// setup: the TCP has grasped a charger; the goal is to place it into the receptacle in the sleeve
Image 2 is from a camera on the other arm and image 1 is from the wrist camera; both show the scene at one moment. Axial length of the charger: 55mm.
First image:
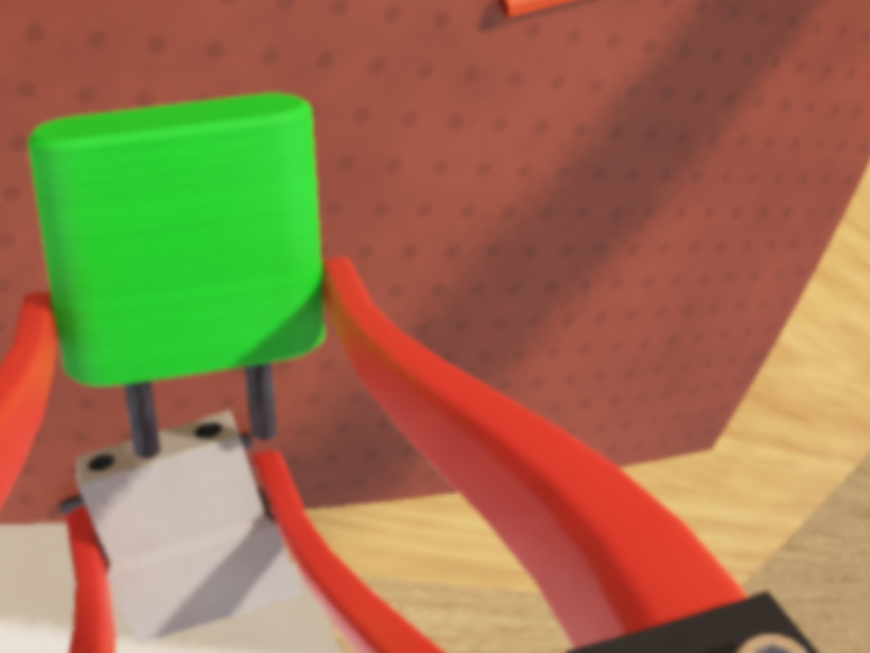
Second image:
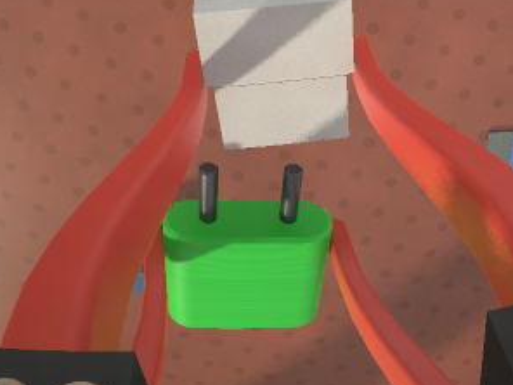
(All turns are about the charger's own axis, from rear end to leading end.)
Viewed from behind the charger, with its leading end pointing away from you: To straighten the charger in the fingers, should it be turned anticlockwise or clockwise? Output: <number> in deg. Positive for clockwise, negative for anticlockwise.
5
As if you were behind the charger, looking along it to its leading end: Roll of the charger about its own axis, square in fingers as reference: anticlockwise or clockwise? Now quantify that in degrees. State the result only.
5° anticlockwise
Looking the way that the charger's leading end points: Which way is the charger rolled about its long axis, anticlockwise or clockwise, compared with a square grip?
Anticlockwise
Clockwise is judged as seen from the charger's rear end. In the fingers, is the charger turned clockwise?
No
